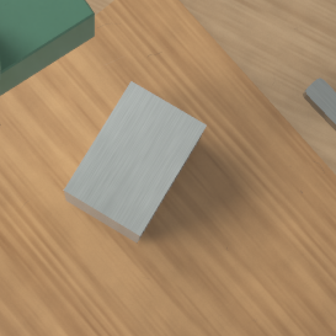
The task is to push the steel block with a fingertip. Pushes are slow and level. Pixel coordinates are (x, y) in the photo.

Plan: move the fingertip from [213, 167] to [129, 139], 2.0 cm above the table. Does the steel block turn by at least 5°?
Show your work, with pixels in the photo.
In the photo, it goes mostly left.
The center of mass is at [134, 164].
The push's line passes above the center of mass.
Pushing left, above the center of mass, turns it counterclockwise.
Answer: Yes
